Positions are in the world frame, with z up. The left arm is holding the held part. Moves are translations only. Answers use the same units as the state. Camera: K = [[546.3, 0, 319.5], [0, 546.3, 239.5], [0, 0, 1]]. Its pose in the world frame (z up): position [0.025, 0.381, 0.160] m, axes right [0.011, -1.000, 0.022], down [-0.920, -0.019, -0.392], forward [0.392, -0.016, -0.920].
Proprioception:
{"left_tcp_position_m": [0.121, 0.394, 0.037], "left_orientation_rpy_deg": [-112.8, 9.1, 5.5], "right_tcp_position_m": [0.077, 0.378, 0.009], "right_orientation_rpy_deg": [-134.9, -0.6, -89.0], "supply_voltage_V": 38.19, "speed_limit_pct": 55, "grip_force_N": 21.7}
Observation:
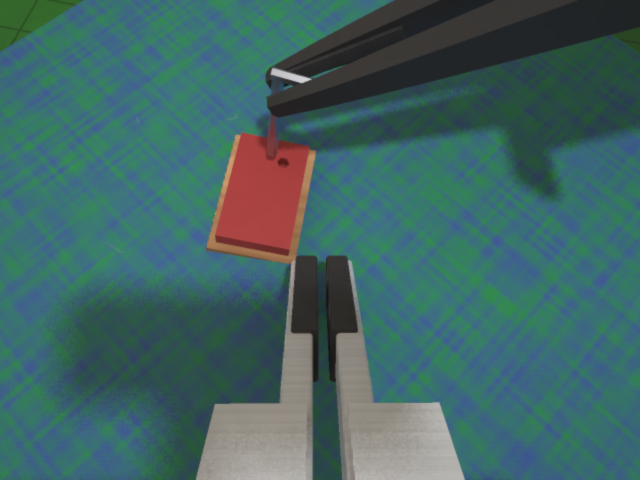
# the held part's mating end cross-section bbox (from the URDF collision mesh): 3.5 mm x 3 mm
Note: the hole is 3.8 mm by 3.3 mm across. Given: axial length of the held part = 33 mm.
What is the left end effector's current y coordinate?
0.394 m
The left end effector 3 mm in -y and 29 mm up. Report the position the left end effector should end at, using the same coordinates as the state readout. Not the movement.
[0.121, 0.391, 0.066]
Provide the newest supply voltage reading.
38.19 V
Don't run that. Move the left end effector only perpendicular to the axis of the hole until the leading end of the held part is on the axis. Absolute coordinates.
[0.120, 0.390, 0.037]
